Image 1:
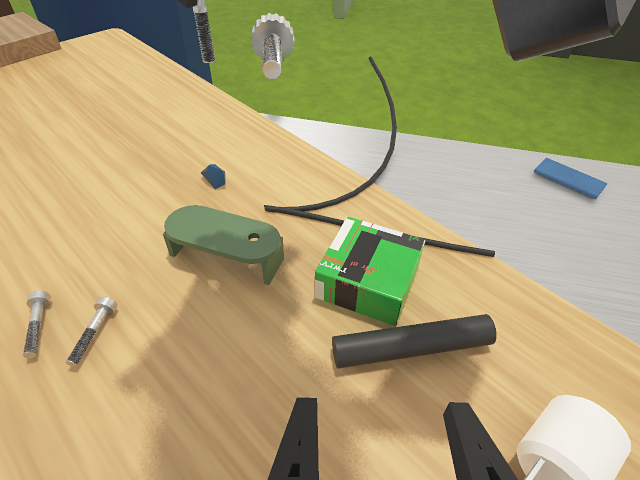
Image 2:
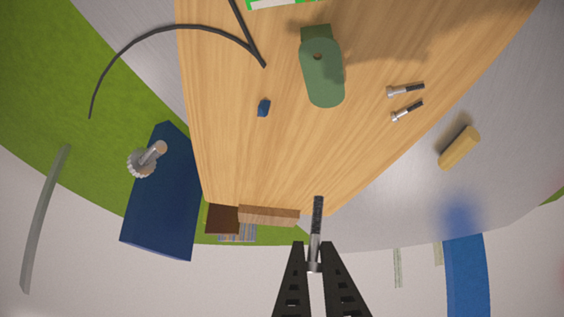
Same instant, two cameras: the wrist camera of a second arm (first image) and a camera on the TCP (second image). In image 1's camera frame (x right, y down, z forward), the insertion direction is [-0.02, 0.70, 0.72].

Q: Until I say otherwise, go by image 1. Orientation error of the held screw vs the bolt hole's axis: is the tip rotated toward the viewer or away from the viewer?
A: toward
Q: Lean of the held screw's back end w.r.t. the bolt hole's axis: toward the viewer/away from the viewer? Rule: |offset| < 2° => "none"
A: away
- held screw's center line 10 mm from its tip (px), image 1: (204, 33)
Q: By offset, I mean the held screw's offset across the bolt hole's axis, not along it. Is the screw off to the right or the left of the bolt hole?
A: It's off to the left.
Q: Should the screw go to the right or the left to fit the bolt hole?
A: It should go to the right.
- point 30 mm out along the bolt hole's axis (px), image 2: (320, 87)
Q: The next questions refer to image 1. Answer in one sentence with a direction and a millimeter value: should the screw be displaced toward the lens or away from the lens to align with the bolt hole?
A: It should be displaced 10.0 mm toward the lens.
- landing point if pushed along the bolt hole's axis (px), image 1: (236, 225)
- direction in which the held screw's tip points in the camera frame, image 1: [0.03, 0.79, 0.61]
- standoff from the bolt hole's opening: 86.7 mm
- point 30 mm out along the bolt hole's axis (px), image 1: (247, 190)
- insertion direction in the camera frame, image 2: [0.05, -0.86, 0.51]
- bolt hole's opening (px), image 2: (317, 56)
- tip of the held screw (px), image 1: (209, 61)
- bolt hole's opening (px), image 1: (253, 237)
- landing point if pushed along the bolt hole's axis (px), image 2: (313, 71)
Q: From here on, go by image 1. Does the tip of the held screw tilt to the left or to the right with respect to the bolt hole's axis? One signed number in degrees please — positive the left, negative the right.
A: -1
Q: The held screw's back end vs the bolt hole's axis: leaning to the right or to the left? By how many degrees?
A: left, 1°
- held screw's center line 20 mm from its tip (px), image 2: (314, 241)
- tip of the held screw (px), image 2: (319, 196)
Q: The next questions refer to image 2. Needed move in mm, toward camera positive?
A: 12.2 mm
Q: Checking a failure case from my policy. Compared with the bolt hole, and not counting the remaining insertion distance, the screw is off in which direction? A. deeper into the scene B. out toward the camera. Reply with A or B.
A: A
